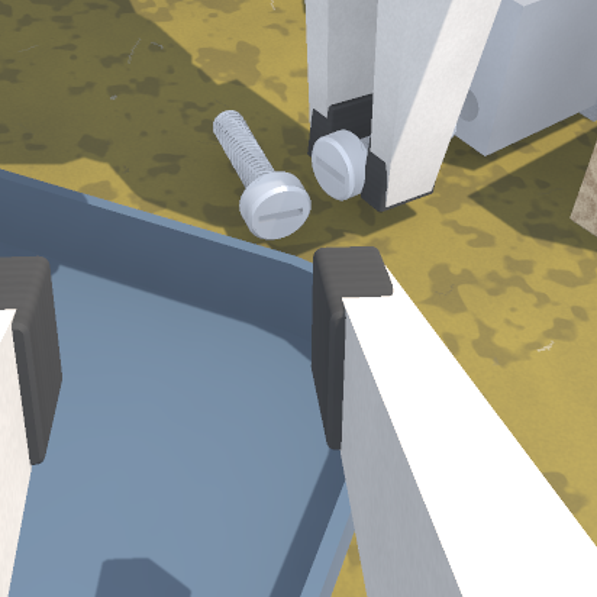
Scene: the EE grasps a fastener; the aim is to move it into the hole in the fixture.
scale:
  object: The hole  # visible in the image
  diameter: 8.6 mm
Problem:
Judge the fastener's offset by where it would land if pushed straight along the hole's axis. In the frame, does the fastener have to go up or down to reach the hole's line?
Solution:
It has to go up in the frame.

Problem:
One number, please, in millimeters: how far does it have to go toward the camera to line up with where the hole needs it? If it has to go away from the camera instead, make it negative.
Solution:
+1.6 mm

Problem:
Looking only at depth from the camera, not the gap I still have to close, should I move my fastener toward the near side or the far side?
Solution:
Toward the near side.

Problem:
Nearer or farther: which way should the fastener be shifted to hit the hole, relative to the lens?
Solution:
Nearer
